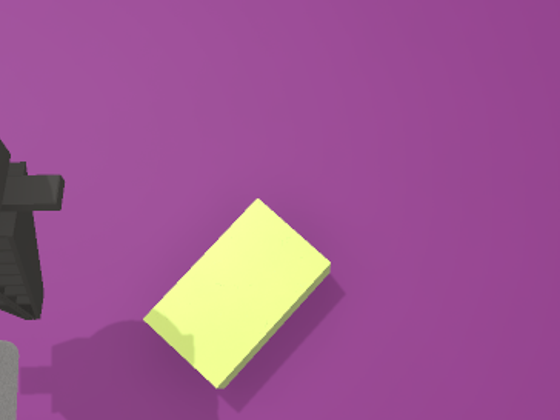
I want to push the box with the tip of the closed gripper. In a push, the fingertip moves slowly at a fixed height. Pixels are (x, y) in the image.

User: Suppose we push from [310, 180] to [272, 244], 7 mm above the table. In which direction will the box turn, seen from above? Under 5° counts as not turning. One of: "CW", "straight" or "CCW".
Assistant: straight
